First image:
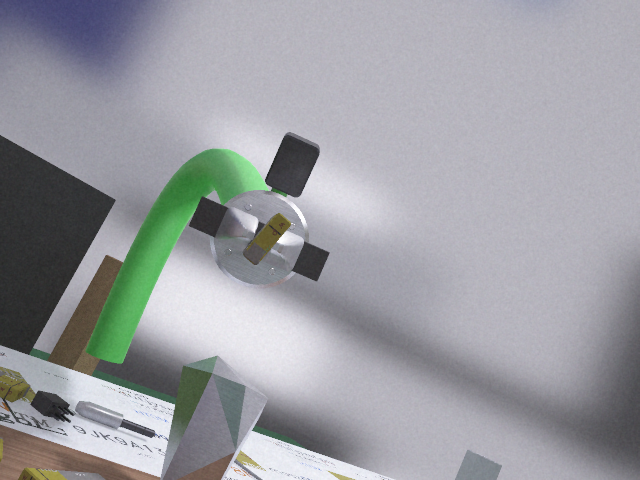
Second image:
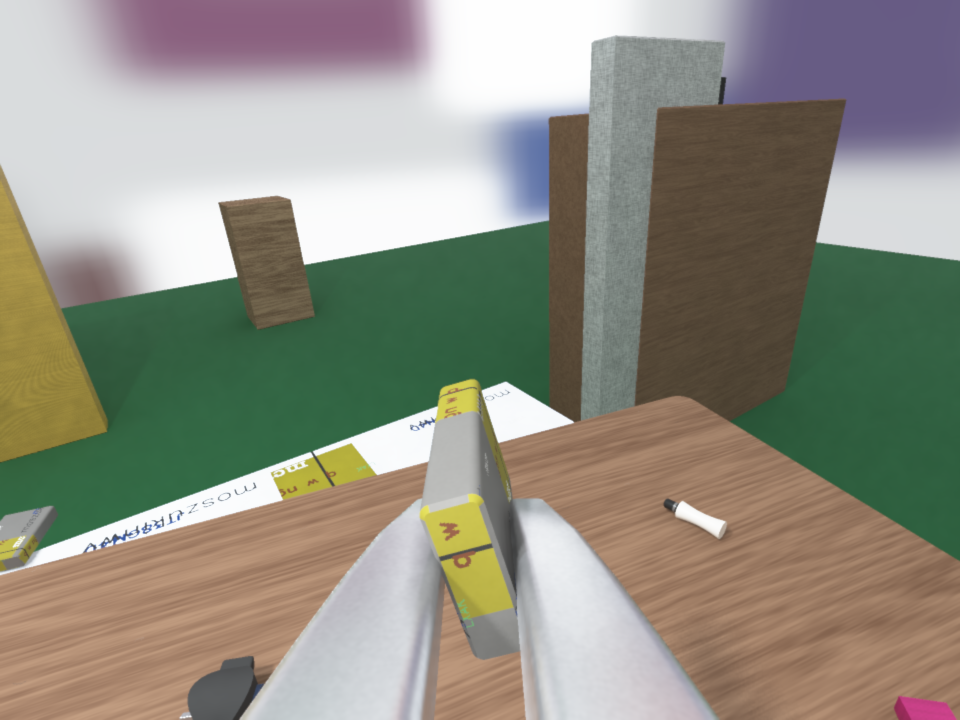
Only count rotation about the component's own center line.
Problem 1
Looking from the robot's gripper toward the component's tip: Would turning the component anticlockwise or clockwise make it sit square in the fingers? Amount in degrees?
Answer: 17° clockwise
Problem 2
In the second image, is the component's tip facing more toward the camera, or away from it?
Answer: away
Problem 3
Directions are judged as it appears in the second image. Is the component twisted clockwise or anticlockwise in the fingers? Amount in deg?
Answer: 17° anticlockwise
